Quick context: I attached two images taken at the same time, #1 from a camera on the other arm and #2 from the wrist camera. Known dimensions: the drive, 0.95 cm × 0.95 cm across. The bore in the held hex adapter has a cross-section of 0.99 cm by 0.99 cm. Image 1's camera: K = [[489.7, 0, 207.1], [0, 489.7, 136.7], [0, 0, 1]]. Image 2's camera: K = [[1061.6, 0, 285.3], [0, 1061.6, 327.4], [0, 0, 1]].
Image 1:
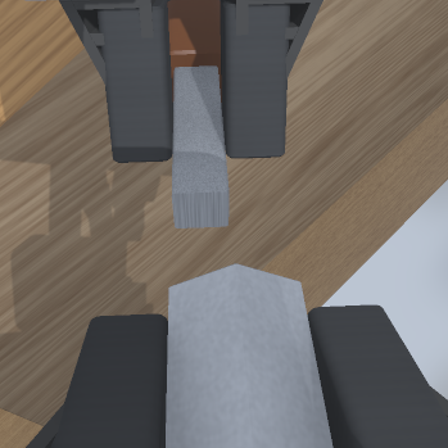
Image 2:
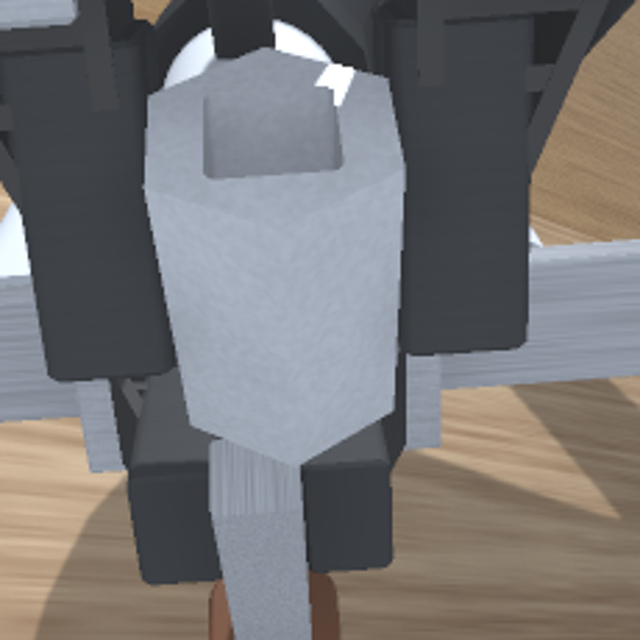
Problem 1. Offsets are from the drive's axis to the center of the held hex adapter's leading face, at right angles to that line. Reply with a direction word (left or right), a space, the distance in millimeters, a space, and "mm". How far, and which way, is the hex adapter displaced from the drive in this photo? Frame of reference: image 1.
right 4 mm
